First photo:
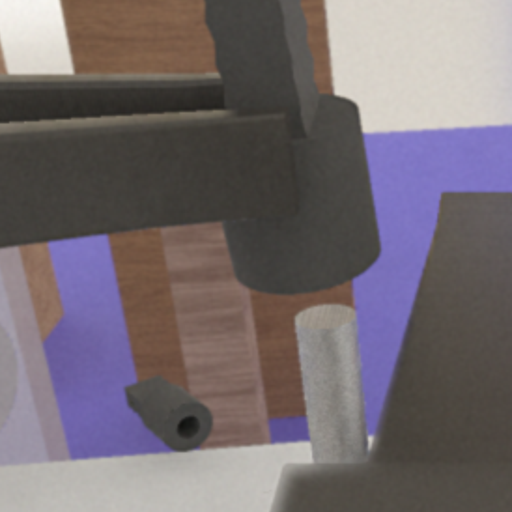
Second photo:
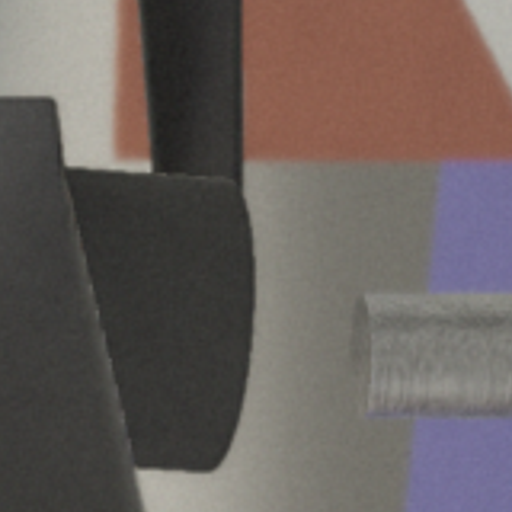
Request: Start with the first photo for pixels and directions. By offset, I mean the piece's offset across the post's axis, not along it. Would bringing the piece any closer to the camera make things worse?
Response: Yes
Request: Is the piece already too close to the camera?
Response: Yes
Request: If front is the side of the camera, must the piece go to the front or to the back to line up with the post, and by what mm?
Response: To the back, 2.9 mm.
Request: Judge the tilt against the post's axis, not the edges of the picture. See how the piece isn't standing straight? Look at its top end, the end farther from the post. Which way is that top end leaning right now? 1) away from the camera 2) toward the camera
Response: 2
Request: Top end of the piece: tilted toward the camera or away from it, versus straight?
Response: Toward
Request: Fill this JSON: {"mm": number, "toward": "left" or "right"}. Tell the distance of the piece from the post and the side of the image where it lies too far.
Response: {"mm": 1.5, "toward": "left"}
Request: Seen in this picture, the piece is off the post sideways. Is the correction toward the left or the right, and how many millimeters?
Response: Toward the right, 1.5 mm
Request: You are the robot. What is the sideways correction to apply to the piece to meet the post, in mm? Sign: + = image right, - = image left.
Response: +1.5 mm
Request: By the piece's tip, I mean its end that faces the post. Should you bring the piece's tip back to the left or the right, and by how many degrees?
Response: The left, 4°
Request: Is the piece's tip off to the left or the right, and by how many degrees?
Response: The right, 4°
